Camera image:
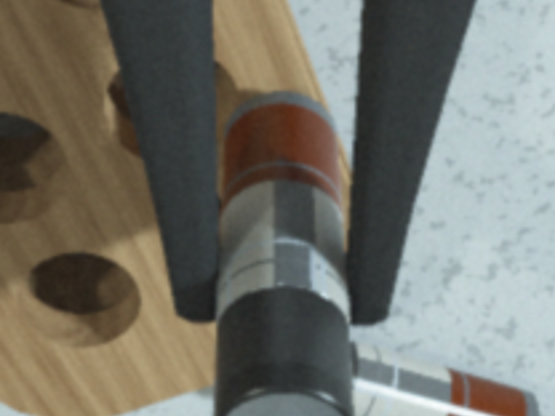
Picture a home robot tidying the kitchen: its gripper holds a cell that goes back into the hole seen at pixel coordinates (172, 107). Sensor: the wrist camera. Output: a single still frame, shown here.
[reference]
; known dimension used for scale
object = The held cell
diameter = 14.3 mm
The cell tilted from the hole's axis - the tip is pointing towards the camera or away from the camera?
Towards
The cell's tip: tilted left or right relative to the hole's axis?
Right
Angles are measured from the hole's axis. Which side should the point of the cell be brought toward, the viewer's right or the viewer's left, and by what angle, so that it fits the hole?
The viewer's left, 6°
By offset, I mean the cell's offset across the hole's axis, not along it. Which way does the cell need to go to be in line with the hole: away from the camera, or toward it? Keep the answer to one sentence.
It needs to go toward the camera.
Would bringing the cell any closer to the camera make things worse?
No
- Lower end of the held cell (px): [280, 136]
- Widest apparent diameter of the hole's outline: 136 px
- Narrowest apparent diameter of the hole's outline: 118 px
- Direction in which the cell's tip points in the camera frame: [-0.01, -0.70, 0.71]
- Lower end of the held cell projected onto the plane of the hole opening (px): [278, 126]
